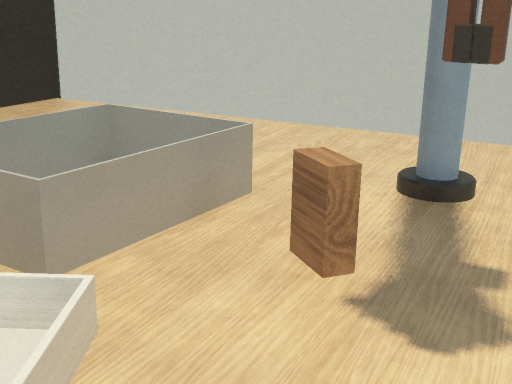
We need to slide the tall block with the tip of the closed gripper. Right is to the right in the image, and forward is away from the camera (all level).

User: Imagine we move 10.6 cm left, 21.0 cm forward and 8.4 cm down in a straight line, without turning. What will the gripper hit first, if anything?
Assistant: Nothing
